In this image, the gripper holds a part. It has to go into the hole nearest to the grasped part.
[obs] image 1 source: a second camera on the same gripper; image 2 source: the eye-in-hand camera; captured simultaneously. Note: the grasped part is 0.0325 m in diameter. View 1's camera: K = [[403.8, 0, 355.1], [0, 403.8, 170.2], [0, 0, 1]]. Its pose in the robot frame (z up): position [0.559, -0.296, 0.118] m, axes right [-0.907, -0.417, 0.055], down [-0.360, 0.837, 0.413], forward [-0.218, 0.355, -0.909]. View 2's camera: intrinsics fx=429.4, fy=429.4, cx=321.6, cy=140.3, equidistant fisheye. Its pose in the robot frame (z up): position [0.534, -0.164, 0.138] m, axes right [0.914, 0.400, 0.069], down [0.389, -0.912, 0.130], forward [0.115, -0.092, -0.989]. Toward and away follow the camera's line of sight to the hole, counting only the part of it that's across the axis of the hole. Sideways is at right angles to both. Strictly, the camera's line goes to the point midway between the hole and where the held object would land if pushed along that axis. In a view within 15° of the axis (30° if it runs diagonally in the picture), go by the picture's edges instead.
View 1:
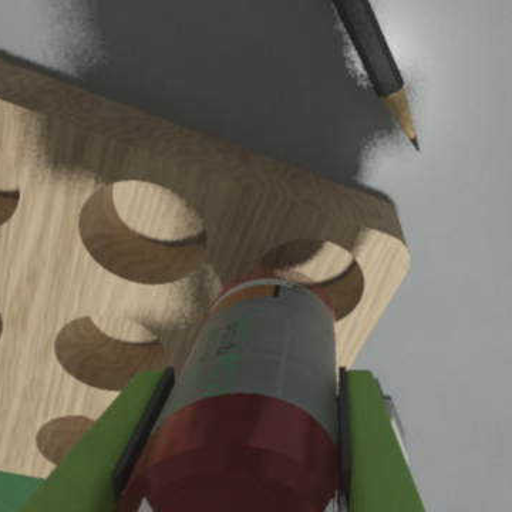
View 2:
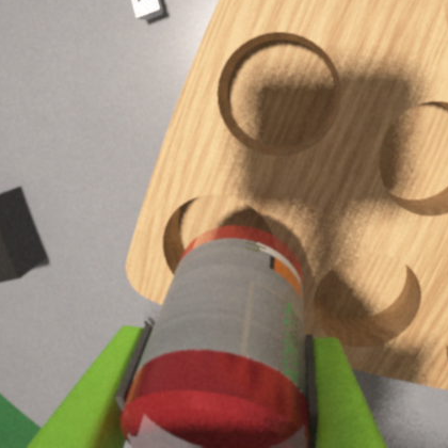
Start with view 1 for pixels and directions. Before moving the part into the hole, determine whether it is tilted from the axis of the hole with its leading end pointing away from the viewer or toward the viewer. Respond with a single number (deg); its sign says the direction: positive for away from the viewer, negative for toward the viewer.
10

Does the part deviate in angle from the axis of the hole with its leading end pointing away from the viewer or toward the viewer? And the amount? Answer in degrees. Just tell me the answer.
Away, 10°

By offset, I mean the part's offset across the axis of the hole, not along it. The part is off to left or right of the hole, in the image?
Left

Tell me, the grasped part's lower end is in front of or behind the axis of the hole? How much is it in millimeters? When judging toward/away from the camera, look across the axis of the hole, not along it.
In front, 0.2 mm
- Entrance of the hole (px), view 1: (308, 286)
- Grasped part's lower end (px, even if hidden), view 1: (274, 317)
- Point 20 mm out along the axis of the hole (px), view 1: (304, 338)
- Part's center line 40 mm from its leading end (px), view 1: (245, 453)
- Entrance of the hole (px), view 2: (217, 250)
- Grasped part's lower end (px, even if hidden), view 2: (241, 274)
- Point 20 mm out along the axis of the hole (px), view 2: (205, 279)
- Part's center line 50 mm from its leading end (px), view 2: (214, 434)
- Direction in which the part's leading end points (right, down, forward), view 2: [-0.06, -0.31, 0.95]
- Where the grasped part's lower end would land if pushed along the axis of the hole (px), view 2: (246, 254)
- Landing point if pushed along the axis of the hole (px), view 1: (280, 283)
